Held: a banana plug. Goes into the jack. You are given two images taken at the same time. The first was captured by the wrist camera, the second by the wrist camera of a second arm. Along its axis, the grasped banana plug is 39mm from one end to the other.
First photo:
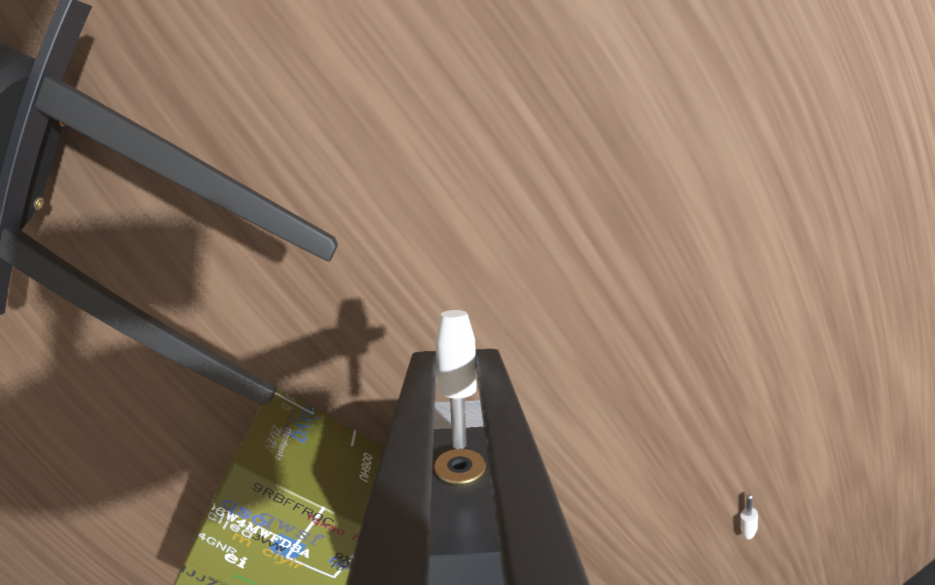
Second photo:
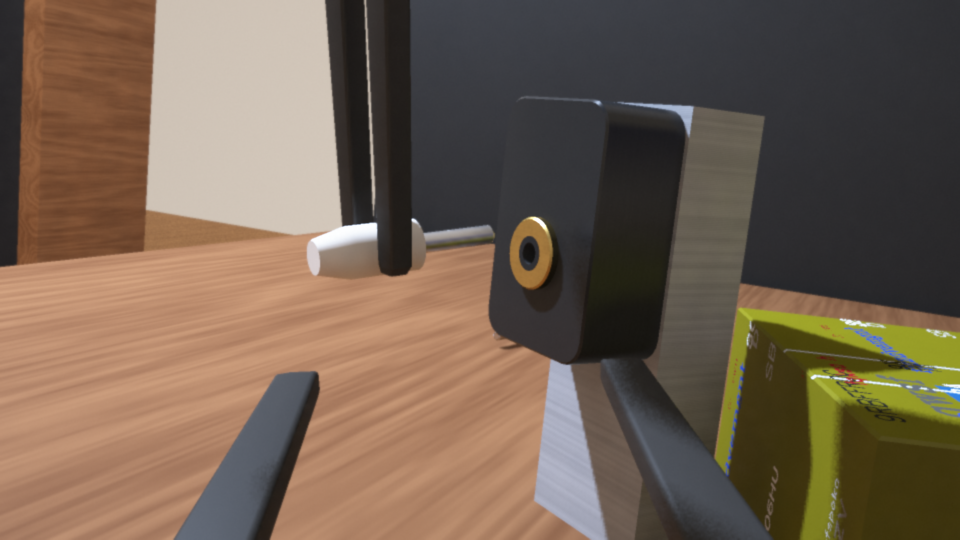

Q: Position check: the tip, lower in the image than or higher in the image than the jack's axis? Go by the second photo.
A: Higher
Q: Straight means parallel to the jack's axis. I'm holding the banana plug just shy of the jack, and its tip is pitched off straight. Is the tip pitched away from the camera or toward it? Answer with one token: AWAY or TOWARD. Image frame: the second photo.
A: TOWARD
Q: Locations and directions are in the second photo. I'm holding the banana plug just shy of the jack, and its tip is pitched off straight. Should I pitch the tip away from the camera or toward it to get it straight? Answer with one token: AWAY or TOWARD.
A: AWAY
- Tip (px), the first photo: (459, 446)
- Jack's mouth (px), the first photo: (459, 464)
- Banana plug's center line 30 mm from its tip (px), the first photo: (455, 347)
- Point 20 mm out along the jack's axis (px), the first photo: (456, 410)
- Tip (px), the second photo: (490, 234)
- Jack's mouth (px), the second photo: (529, 253)
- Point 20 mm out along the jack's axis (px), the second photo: (449, 251)
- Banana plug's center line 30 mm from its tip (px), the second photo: (358, 251)
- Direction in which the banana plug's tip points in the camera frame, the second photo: [0.85, -0.13, 0.51]
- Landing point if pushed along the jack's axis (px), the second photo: (530, 235)
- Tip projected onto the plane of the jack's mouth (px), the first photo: (461, 473)
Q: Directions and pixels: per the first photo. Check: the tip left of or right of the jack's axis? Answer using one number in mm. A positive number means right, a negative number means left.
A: 0.2
